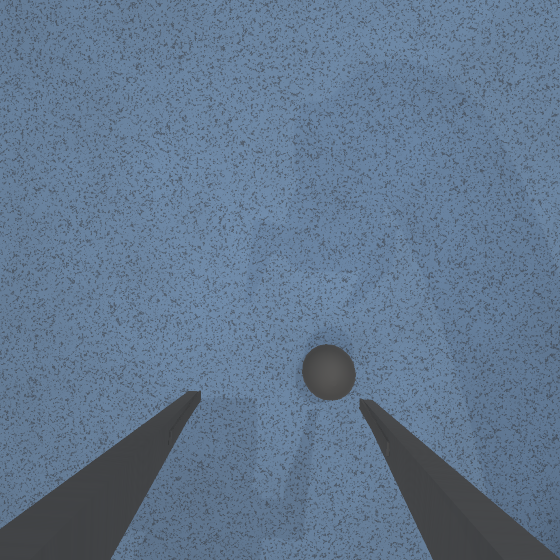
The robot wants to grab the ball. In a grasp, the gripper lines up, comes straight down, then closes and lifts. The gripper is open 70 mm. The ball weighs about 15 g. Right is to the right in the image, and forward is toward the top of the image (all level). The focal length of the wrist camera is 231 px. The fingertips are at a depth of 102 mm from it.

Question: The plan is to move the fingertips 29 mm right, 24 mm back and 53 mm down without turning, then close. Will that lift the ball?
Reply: No

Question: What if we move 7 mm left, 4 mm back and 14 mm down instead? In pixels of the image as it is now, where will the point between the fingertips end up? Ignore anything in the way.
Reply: [266, 392]

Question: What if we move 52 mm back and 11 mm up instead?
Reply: [279, 545]

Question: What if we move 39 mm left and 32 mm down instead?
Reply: [212, 370]
